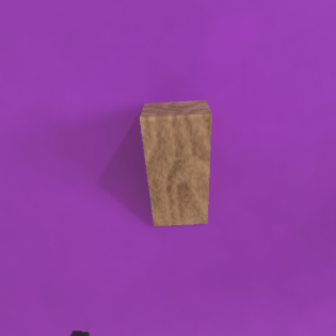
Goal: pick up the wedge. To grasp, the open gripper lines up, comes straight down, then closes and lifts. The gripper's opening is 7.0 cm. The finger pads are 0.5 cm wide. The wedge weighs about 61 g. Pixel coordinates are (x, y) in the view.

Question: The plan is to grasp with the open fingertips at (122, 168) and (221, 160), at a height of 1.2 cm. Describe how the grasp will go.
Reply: It's held firmly, and lifts cleanly.
